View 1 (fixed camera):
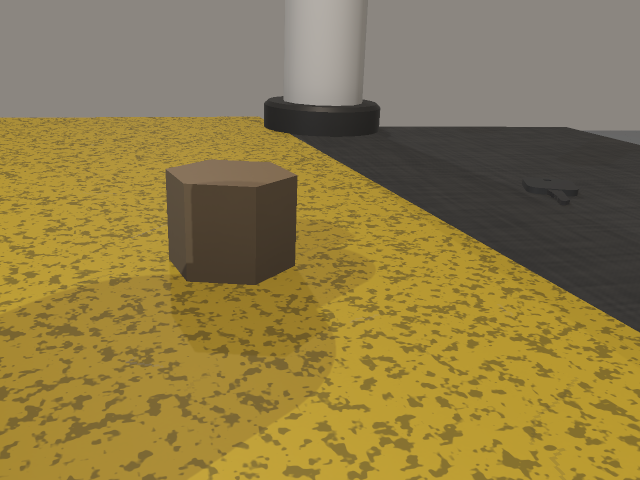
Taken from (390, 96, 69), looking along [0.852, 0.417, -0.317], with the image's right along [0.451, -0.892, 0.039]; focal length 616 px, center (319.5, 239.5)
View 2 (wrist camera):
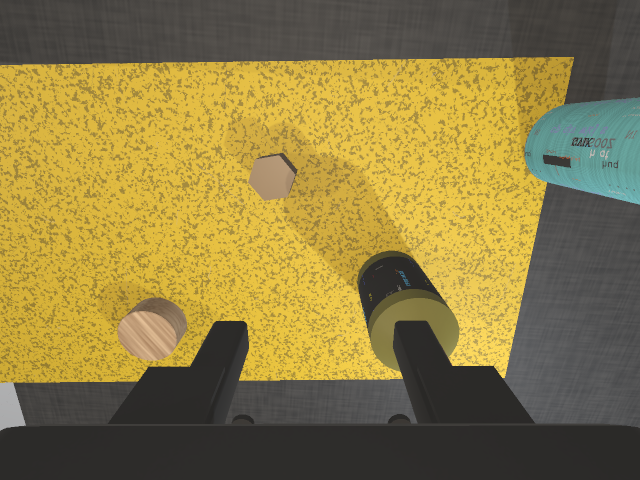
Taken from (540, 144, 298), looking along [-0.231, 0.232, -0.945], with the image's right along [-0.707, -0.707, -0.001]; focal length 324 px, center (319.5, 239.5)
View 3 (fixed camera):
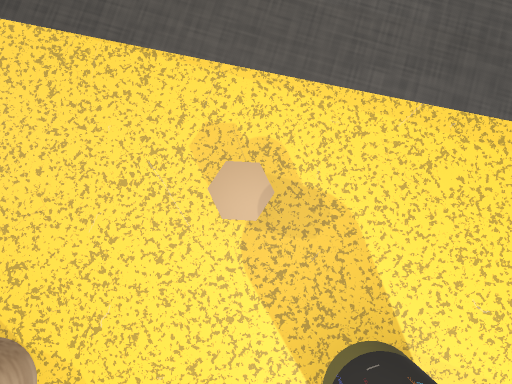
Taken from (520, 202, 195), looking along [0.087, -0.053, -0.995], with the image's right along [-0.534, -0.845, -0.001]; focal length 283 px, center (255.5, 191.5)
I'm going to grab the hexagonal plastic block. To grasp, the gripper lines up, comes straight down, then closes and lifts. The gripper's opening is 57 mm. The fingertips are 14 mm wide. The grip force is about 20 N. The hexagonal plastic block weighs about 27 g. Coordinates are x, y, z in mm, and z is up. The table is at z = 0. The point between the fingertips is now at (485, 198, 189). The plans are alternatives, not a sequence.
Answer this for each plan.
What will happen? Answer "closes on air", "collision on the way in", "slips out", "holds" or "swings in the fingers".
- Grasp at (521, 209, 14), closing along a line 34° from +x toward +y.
slips out
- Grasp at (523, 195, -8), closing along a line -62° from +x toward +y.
collision on the way in
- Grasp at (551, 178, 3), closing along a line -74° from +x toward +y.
collision on the way in
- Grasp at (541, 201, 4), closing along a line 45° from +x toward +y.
holds
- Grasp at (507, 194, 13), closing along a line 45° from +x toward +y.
collision on the way in
